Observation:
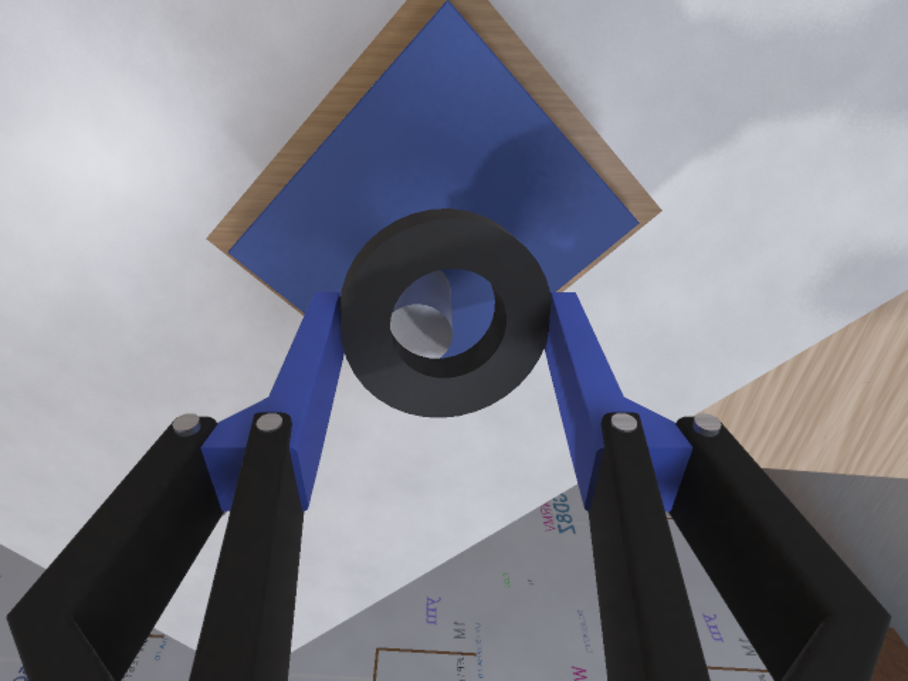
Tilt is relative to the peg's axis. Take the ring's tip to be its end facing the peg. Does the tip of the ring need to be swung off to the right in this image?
Yes.
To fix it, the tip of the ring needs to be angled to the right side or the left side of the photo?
It needs to be angled to the right side.
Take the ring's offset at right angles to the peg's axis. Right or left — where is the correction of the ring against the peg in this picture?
Left
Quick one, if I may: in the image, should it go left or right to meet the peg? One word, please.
left
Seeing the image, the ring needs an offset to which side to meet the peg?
The left
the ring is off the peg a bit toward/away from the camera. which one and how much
toward, 16 mm
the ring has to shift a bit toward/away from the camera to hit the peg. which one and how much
away, 16 mm
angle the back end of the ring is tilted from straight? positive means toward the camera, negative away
+6°
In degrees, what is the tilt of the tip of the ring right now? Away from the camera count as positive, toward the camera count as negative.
+6°
